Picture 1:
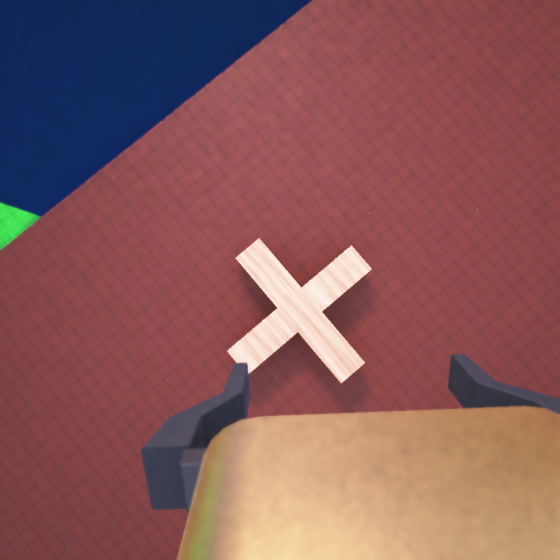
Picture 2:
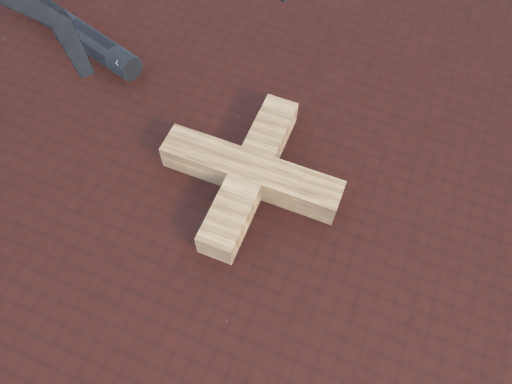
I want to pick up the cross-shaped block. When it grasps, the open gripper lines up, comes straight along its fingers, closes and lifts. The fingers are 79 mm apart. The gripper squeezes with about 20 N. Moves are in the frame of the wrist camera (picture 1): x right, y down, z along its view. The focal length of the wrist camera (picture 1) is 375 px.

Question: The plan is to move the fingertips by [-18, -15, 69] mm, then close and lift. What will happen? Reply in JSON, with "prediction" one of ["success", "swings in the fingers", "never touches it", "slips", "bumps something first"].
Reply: {"prediction": "never touches it"}
